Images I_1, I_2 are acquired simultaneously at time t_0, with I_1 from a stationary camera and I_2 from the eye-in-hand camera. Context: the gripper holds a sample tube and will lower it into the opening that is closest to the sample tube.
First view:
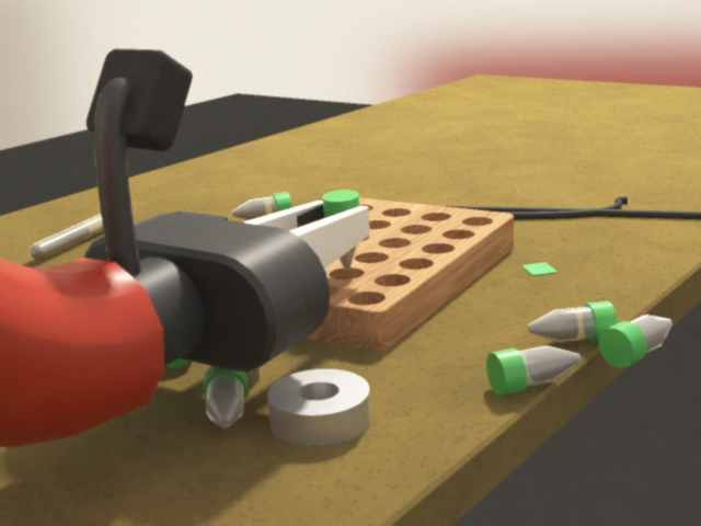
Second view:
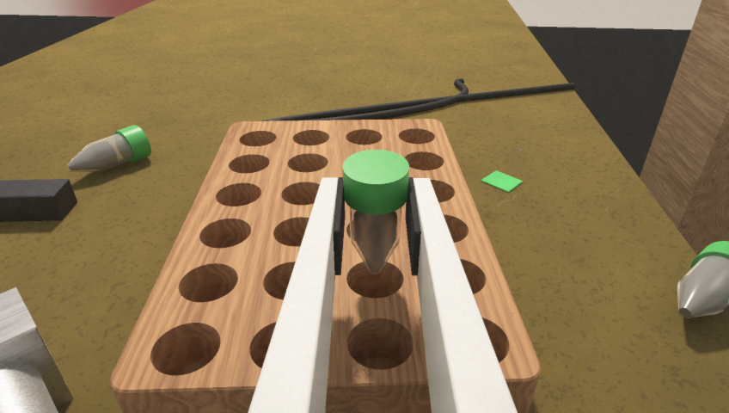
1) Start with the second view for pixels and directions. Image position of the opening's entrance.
[375, 278]
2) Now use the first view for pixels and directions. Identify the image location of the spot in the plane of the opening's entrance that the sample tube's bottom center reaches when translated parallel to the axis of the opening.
[347, 272]
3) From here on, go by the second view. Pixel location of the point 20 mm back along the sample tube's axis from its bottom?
[375, 230]
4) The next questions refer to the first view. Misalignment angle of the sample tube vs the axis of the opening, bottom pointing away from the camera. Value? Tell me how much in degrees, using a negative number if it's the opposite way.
+2.1
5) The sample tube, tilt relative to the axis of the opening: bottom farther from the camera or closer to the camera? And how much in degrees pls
2.1 degrees farther
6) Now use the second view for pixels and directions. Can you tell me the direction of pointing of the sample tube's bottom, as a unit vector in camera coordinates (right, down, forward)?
[0.01, 0.81, 0.59]
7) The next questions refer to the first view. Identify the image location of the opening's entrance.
[346, 273]
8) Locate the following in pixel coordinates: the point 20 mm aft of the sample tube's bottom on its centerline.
[344, 238]
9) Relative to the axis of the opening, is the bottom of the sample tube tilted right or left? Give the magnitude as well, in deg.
1.8 degrees right
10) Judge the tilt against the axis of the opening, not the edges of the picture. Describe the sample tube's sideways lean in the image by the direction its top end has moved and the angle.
Left, 1.8°
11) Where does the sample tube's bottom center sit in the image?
[347, 268]
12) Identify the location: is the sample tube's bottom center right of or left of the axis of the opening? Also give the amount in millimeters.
0.6 mm right
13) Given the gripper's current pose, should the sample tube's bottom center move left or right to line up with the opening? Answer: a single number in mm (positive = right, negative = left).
-0.6
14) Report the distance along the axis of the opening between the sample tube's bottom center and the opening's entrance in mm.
3.0 mm
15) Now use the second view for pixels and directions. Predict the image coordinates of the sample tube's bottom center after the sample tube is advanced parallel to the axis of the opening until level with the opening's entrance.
[374, 276]
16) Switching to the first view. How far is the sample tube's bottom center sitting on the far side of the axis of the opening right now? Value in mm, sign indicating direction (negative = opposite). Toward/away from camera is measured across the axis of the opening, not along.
+1.0
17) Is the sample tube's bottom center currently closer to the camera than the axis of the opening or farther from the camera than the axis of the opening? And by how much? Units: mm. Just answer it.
1.0 mm farther
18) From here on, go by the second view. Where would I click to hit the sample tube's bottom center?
[374, 270]
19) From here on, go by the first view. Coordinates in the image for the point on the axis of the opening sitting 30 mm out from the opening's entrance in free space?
[343, 227]
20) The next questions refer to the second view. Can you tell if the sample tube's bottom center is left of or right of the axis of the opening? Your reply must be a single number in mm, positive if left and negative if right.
+0.1
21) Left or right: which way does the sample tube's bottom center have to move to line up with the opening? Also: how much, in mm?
0.1 mm right
